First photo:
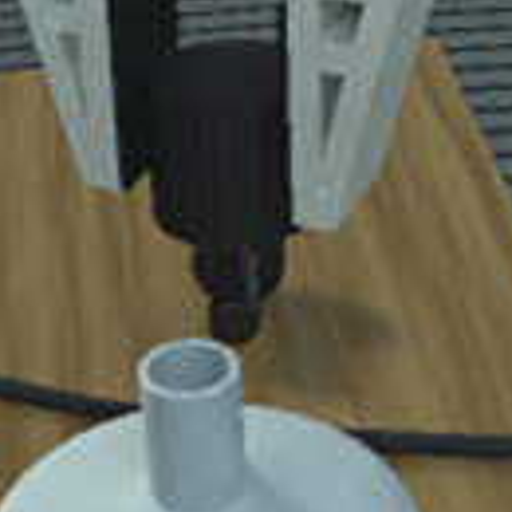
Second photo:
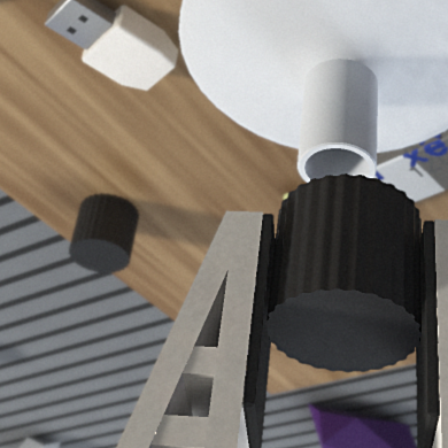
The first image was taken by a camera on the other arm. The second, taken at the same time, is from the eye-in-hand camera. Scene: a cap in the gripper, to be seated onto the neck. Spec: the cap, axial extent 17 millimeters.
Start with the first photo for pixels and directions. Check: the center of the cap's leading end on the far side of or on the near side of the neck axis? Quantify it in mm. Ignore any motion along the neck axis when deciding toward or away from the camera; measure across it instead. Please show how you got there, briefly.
The first photo: leading end at (234, 209), neck at (189, 367)
The second photo: leading end at (349, 220), neck at (336, 169)
Let g be the gap along the axis, d the offset away from the first photo's camera, and s the offset to the right in the first photo
s ≈ 6.2 mm
In the first photo it looks 17.3 mm out along the axis: 0.82 g + 0.58 d - 0.01 s = 17.3
In the second photo it looks 6.6 mm out along the axis: 0.78 g - 0.55 d - 0.3 s = 6.6
Solving: g = 16.0 mm, d = 7.3 mm
=> Far side, 7.3 mm
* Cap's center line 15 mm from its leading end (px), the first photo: (230, 87)
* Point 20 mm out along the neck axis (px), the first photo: (178, 216)
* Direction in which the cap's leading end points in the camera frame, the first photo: [-0.02, 0.76, 0.65]
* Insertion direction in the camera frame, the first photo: [-0.03, 0.74, 0.68]
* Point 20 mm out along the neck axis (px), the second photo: (331, 284)
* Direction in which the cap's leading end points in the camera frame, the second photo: [0.09, -0.76, 0.65]
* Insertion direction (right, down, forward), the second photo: [0.07, -0.78, 0.62]
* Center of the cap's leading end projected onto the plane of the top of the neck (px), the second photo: (353, 127)
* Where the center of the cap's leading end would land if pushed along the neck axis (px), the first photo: (240, 327)
